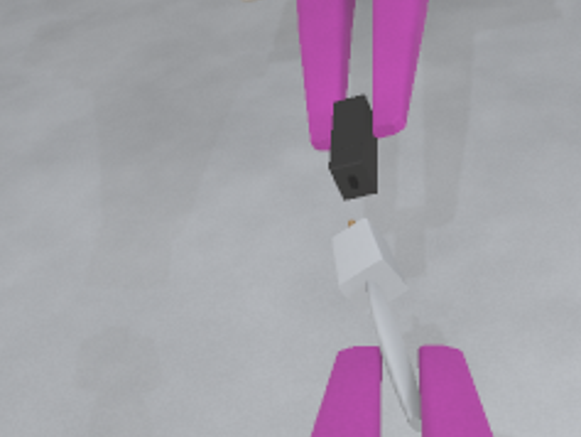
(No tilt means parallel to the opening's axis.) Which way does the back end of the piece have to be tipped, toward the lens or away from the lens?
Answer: Away from the lens
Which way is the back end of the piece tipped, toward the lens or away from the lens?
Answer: Toward the lens
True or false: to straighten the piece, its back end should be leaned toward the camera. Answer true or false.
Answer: false
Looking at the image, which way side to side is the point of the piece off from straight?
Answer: Left
